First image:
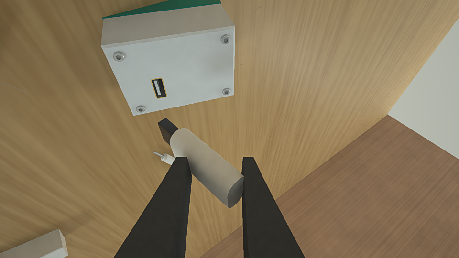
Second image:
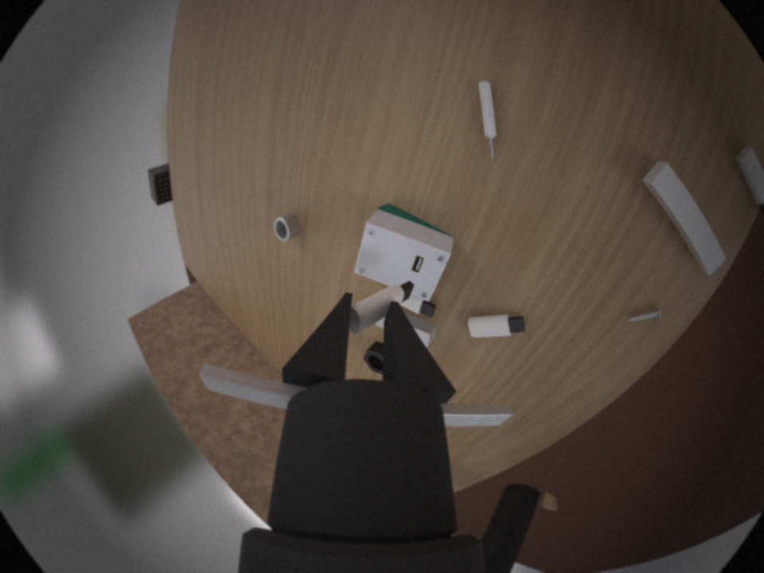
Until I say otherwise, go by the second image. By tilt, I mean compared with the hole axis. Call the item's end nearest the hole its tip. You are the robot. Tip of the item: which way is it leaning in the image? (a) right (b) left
a

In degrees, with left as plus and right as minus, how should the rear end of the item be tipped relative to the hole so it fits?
-29°

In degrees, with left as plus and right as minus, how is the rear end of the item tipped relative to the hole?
+29°
